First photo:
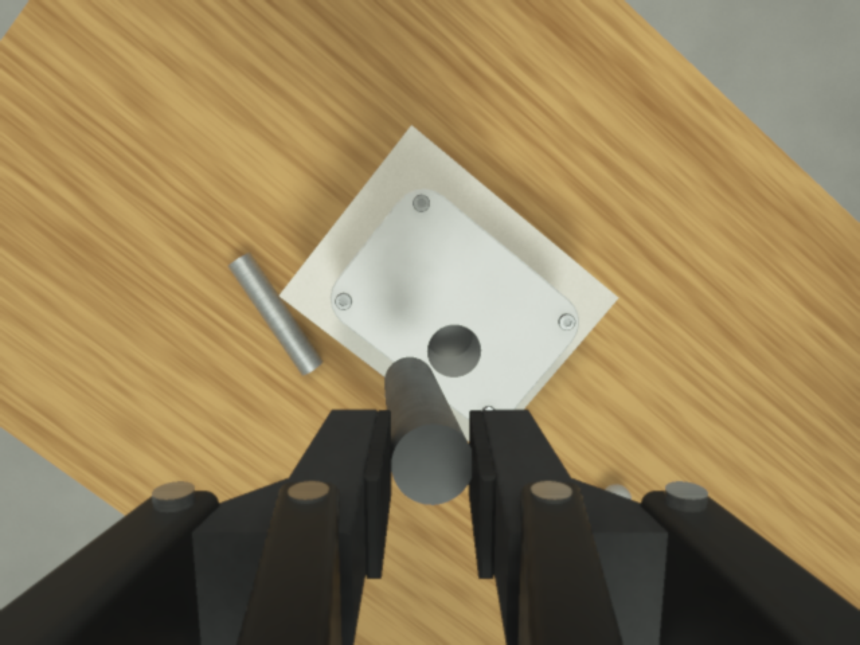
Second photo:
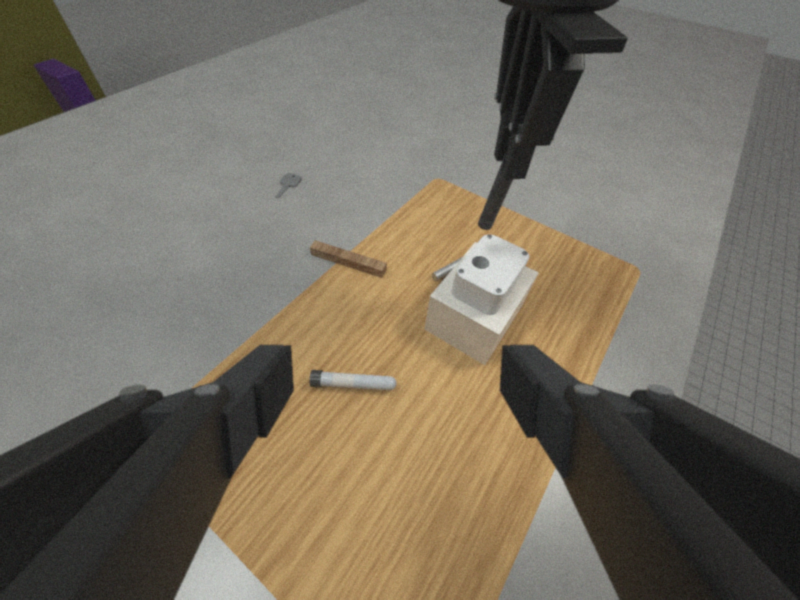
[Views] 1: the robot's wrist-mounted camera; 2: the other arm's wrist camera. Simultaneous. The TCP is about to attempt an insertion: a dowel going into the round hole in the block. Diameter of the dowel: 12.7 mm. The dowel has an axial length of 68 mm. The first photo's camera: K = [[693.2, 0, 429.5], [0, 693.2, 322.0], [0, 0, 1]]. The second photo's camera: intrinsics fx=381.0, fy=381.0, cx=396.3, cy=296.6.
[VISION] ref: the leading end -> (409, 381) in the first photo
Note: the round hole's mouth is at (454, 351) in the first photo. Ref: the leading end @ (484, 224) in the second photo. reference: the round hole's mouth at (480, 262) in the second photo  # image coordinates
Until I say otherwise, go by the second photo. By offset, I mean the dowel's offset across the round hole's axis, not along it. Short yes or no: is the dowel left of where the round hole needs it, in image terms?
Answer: Yes

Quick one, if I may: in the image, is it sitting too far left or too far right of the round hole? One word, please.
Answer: left

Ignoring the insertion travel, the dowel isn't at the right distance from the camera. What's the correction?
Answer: Bring it closer to the camera.

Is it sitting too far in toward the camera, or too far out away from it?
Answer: Too far out away from it

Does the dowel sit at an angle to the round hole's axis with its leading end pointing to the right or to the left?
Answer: Left

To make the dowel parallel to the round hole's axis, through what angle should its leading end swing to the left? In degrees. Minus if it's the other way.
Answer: -5

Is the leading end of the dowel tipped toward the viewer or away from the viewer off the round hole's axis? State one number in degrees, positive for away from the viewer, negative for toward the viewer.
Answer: 1
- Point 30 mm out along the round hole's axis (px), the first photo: (461, 377)
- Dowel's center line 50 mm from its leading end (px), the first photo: (424, 434)
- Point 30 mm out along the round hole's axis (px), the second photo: (488, 237)
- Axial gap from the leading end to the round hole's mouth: 32 mm
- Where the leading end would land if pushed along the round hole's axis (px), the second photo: (477, 251)
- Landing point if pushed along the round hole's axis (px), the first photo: (409, 353)

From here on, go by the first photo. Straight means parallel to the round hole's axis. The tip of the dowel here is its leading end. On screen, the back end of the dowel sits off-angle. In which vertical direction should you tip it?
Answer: Down

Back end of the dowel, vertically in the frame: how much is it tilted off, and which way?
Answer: 4°, up

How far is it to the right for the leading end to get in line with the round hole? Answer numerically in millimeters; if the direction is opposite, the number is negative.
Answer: 13
